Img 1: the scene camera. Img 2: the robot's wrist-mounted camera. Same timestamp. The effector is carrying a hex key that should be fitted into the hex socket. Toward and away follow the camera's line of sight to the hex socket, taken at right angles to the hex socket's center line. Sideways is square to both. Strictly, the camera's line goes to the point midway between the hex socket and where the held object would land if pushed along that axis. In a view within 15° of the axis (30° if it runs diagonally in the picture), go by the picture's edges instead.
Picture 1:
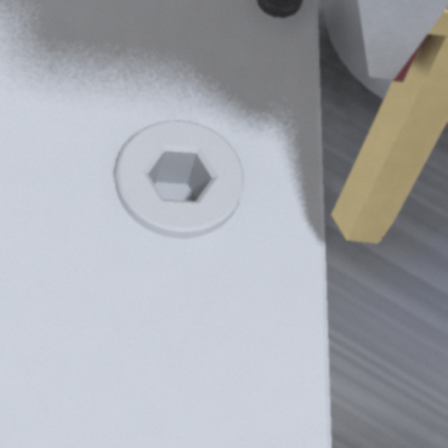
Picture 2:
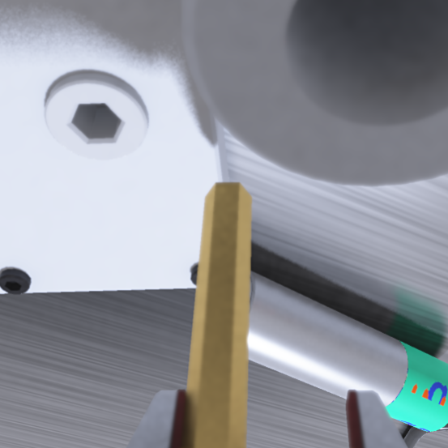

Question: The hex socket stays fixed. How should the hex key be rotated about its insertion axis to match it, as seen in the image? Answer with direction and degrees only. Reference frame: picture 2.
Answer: counterclockwise 3 degrees

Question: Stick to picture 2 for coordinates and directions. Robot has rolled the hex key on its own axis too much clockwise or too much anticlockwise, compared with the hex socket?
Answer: clockwise

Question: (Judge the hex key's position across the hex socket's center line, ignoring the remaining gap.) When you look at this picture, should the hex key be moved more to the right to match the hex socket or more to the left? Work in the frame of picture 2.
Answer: left

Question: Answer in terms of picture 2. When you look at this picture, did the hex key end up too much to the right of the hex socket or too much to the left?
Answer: right

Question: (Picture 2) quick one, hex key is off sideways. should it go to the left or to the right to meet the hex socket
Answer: to the left

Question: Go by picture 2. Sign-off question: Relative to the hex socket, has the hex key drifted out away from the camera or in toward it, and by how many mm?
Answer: Out away from the camera, 3.3 mm
